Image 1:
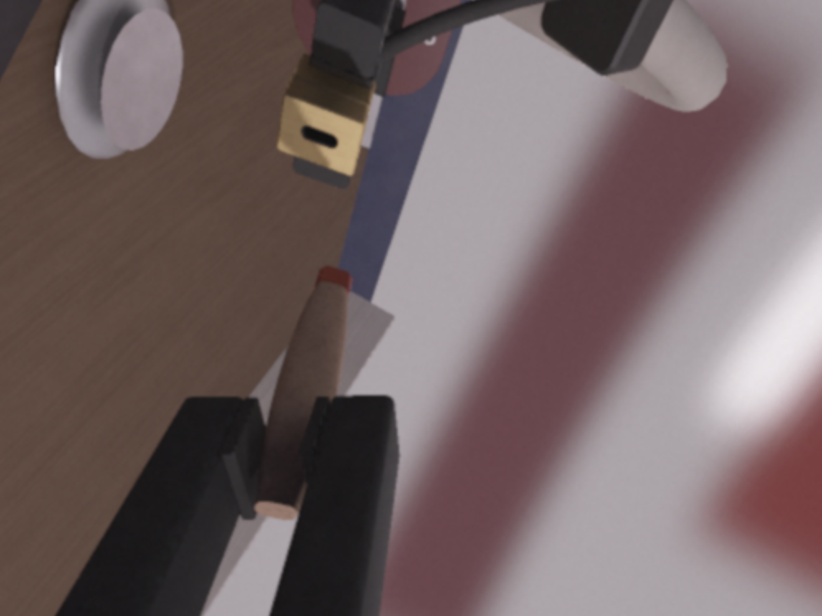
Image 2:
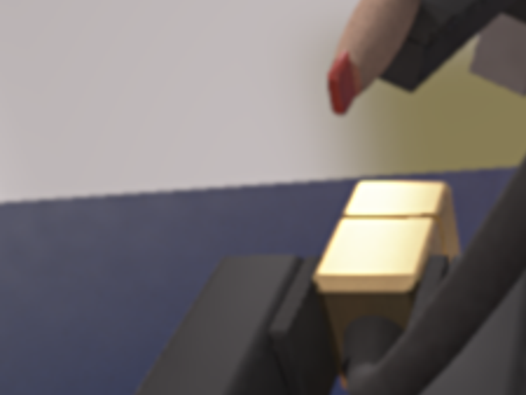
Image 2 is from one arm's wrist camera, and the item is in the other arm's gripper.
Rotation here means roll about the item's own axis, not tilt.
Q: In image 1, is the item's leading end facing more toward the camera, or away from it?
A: away

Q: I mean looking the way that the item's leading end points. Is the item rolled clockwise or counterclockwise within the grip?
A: clockwise

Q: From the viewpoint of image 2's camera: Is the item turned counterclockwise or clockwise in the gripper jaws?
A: counterclockwise

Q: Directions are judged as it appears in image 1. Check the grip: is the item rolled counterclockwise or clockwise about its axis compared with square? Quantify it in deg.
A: 19° clockwise

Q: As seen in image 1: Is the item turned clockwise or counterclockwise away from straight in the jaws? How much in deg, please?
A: 19° clockwise
